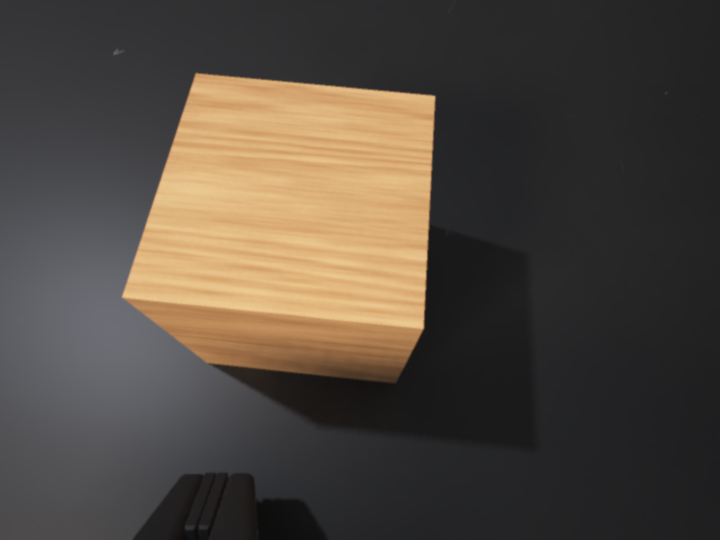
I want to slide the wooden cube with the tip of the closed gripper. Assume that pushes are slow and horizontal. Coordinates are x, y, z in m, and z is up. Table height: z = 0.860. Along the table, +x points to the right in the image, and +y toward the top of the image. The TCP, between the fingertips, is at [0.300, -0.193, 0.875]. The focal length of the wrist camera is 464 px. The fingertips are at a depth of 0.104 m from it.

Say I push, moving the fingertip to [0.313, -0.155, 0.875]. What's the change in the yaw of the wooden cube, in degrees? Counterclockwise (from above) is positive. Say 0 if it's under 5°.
0
